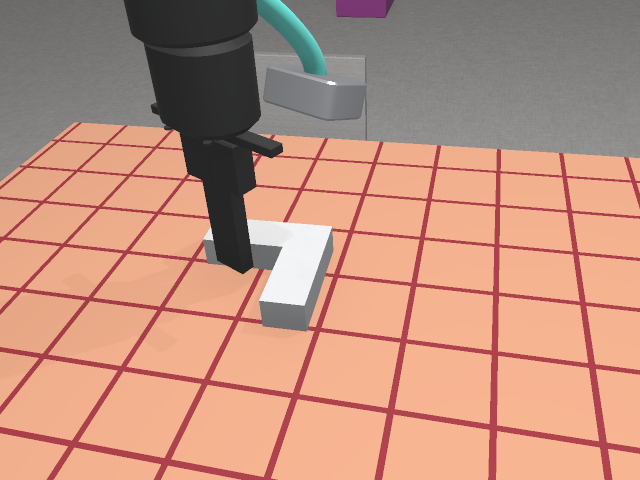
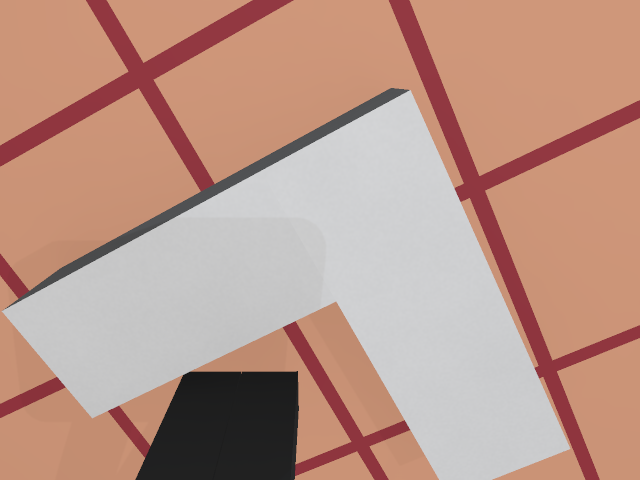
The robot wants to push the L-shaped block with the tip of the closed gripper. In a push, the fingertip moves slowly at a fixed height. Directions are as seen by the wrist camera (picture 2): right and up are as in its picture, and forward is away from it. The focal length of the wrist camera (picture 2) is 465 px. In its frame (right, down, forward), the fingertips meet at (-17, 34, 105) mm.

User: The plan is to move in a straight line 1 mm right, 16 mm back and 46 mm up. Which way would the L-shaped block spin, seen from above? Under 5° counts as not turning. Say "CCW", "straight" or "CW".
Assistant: CW
